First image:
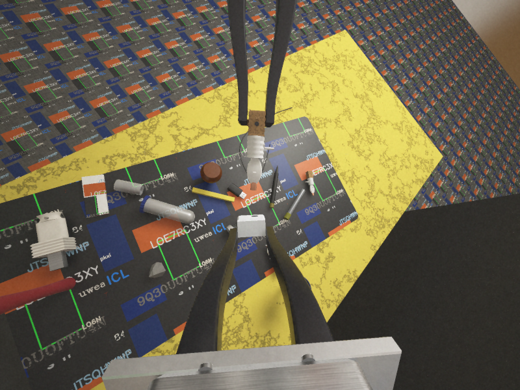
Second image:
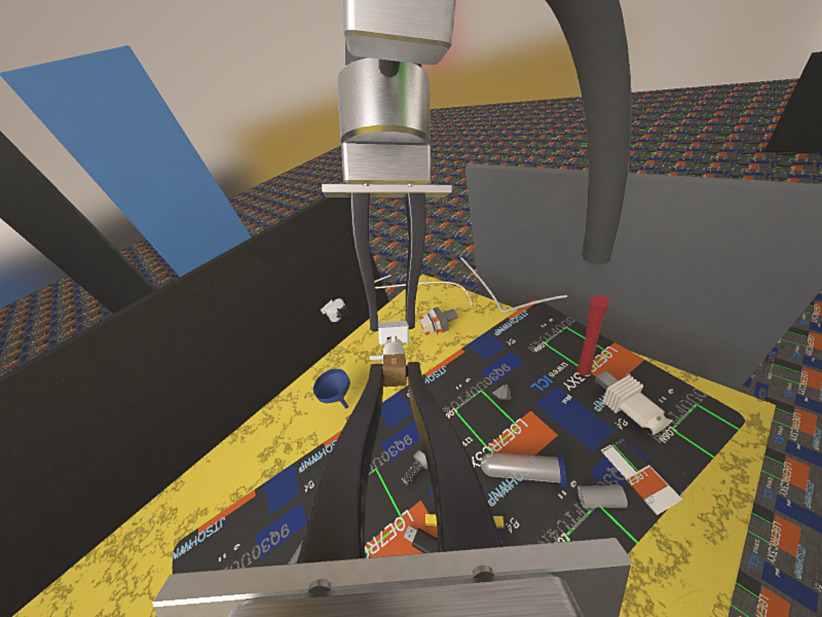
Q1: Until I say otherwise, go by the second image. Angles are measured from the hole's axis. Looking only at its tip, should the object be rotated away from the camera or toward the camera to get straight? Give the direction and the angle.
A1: Toward the camera, 2°
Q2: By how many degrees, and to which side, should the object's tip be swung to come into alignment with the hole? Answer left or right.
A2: 5 degrees, left
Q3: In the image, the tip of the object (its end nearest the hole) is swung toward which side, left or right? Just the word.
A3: right
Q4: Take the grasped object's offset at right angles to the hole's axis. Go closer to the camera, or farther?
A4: Farther.
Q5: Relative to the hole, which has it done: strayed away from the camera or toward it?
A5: toward
